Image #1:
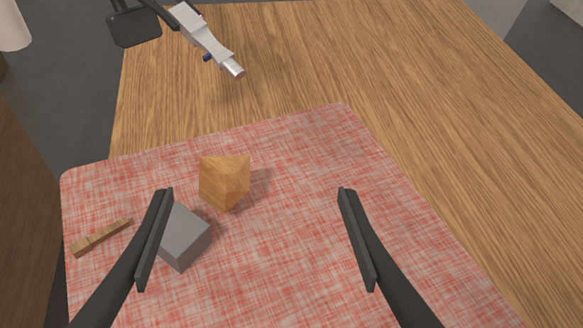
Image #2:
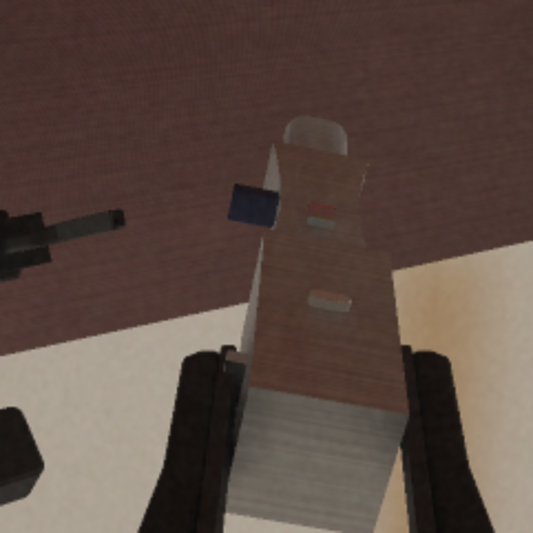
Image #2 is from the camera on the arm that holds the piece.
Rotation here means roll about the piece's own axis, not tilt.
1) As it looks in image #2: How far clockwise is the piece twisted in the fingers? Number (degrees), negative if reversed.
+12
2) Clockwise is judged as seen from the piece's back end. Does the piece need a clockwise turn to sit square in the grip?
no
